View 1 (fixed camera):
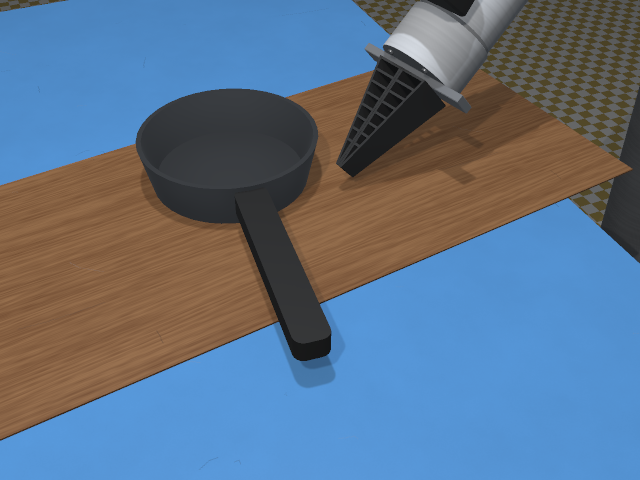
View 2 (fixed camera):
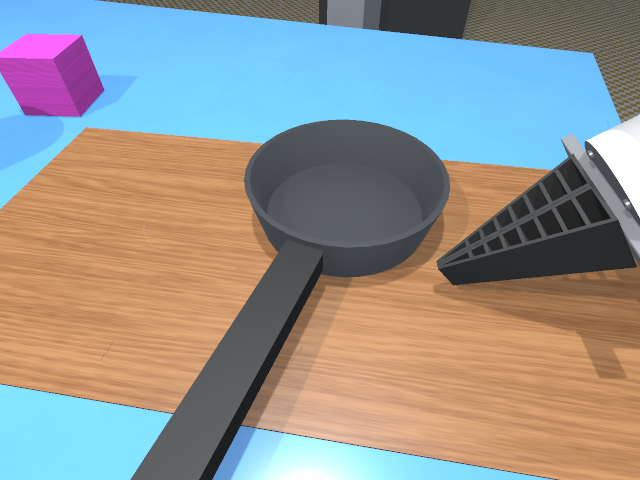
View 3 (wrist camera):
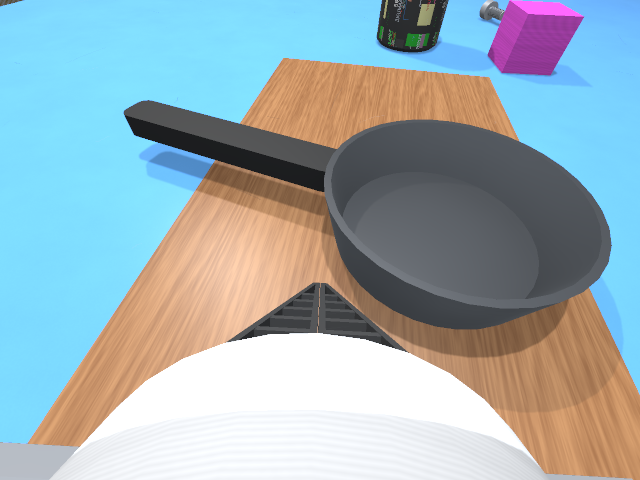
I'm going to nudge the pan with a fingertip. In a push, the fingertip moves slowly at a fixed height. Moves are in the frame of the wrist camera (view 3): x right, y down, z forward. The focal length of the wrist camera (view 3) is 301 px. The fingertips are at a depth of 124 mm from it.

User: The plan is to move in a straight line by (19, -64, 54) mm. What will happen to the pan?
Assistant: It slides, and turns clockwise by about 30° (seen from above).

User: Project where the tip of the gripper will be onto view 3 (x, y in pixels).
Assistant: (351, 176)

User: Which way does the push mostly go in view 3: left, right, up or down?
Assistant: up

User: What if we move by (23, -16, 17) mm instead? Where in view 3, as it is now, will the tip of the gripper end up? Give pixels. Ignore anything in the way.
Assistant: (368, 261)

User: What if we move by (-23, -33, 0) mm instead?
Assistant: (262, 223)

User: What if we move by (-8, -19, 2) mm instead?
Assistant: (301, 257)

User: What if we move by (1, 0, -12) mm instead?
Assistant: (323, 310)

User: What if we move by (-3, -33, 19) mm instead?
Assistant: (312, 225)
